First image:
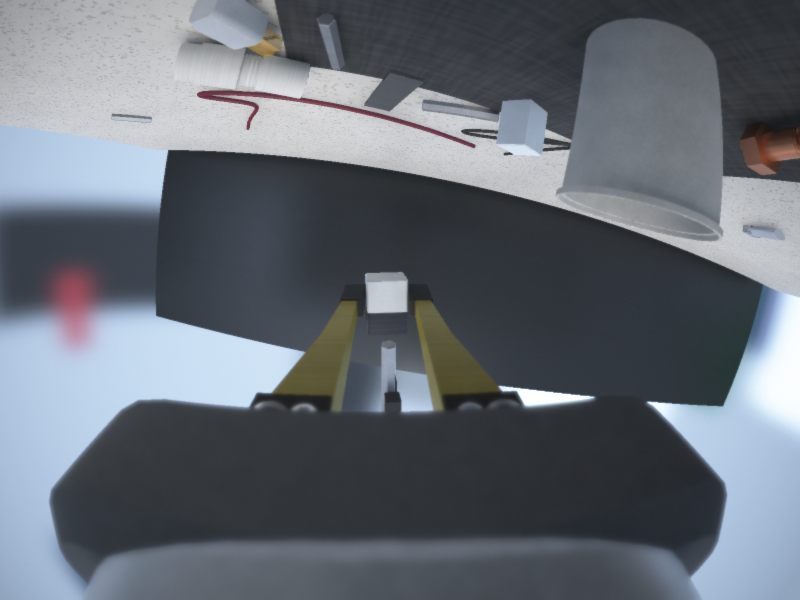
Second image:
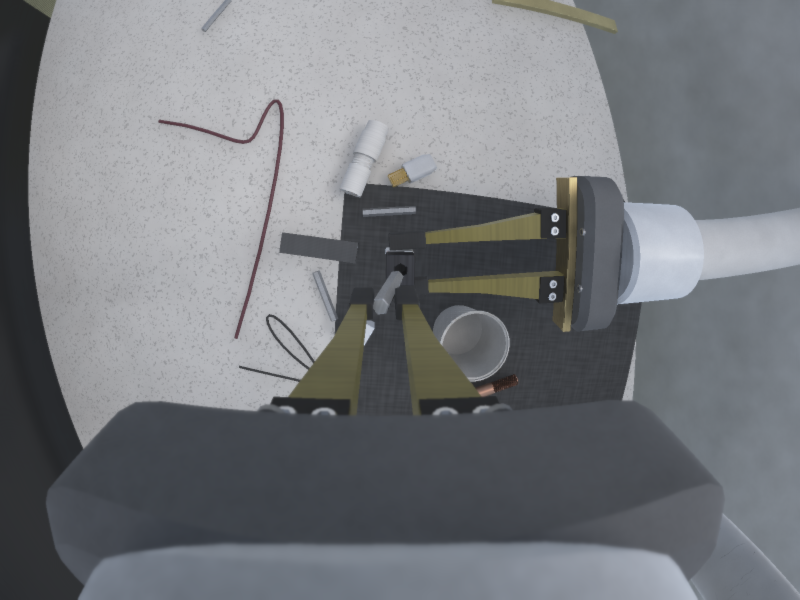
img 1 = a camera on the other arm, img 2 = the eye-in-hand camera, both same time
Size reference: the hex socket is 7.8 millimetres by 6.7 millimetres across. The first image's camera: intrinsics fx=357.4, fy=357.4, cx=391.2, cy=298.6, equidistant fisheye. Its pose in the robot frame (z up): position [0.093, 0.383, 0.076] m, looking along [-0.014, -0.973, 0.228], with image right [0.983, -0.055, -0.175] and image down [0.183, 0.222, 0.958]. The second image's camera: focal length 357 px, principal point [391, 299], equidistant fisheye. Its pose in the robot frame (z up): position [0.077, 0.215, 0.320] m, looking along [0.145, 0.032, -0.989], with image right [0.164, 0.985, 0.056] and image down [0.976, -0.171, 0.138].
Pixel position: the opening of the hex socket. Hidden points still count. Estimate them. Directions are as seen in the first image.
[386, 328]
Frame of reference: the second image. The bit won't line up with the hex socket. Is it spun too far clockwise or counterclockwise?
It's spun 18.5° too far clockwise.
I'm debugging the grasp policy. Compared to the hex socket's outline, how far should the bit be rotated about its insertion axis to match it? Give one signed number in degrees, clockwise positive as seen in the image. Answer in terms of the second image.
-18.5°
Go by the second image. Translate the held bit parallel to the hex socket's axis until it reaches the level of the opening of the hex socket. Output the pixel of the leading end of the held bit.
[396, 272]
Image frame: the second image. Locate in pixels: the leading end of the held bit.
[396, 277]
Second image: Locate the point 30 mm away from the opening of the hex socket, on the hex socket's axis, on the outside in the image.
[403, 286]
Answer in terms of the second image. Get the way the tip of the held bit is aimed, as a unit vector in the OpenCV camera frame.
[0.15, -0.31, 0.94]
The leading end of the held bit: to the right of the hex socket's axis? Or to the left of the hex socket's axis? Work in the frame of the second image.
left
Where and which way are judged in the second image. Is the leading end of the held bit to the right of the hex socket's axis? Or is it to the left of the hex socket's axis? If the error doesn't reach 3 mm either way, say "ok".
ok
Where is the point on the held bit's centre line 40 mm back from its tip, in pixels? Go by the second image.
[383, 301]
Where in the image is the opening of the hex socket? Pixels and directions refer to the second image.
[400, 270]
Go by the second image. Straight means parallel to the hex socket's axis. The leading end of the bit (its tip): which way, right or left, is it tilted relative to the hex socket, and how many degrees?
Right, 9.9°
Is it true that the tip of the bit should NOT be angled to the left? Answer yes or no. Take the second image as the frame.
no
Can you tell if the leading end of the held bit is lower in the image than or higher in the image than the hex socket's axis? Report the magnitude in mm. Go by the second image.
lower, 1 mm
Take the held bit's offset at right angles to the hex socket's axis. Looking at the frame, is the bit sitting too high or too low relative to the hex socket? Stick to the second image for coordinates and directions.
Too low
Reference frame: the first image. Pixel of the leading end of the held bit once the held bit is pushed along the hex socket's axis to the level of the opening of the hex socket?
[388, 326]
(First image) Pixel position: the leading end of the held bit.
[388, 343]
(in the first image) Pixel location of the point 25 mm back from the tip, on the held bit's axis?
[388, 384]
